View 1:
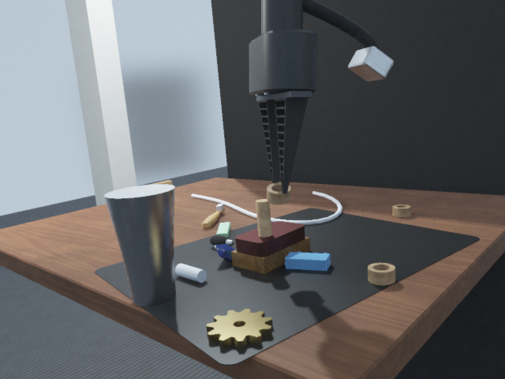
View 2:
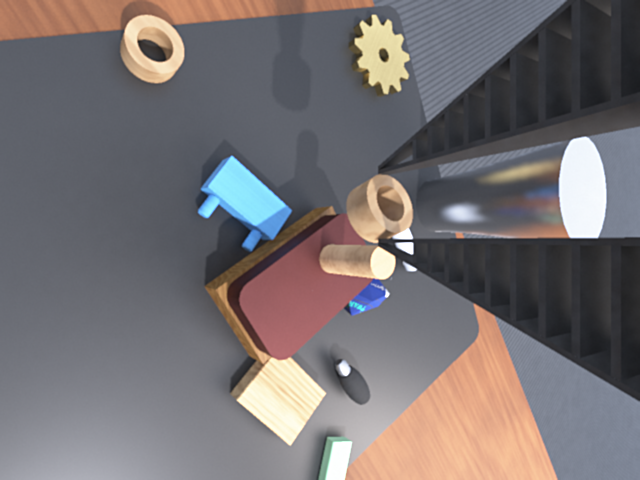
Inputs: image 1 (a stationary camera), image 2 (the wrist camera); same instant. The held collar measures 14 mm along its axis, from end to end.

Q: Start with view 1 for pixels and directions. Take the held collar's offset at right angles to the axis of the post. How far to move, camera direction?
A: 18 mm away from the camera.

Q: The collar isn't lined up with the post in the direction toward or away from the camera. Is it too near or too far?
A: Too near

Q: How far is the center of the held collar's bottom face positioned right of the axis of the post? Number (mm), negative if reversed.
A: 19

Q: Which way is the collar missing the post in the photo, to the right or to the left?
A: It's missing it to the right.

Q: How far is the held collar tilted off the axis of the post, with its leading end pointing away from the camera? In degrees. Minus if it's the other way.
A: 17
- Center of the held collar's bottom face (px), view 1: (278,199)
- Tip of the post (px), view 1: (262,200)
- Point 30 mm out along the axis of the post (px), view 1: (260,175)
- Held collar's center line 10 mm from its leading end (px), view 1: (278,191)
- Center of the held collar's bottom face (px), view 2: (369,214)
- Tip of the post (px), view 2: (383,262)
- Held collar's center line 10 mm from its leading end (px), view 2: (384,206)
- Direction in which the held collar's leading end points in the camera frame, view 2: [-0.57, 0.29, 0.77]
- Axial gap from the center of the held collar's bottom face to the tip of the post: 4 mm
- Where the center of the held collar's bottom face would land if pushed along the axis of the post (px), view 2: (363,214)
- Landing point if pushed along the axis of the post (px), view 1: (279,202)

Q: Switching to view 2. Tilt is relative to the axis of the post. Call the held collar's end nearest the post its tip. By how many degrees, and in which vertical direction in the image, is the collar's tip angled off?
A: 17° down

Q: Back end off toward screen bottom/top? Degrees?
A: Toward screen top, 17°

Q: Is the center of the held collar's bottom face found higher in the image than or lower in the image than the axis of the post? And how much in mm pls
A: 22 mm higher

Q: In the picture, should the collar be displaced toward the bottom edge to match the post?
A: Yes

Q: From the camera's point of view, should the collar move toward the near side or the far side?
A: Toward the far side.

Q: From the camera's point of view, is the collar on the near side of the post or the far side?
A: The near side.
